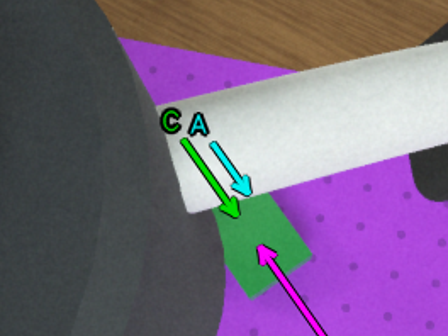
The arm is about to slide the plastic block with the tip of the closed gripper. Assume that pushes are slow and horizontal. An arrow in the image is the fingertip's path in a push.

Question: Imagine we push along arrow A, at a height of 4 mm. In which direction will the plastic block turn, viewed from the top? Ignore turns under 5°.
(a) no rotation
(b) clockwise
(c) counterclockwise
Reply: b
